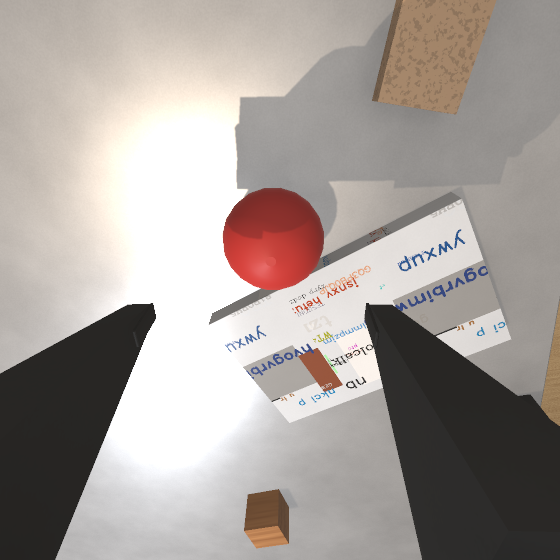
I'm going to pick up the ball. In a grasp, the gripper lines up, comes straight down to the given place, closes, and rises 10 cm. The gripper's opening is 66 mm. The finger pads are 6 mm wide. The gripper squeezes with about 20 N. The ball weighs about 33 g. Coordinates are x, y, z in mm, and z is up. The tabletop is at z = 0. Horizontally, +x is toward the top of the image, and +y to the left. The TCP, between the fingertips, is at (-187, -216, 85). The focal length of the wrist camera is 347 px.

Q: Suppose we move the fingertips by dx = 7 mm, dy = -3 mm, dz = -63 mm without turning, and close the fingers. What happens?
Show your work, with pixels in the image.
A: Open fingertips: (204, 222) and (347, 221)
Their height above the table: 22 mm
Way in: clear.
The fingers overlap it by 24 mm from their tips.
Width at the pads: 45 mm
Once gripped, the pads press on it about 20° from head-on.
Weight: about 33 g
Center of mass: (273, 239), 8 mm horizontally from the middle of where it's gripped
The pads can hold that.
Answer: It's held firmly, and lifts cleanly.

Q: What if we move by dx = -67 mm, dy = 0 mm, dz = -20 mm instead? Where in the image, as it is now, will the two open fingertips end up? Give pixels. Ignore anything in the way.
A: (194, 408) and (339, 410)

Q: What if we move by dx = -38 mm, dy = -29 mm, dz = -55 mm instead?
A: (261, 312) and (393, 313)
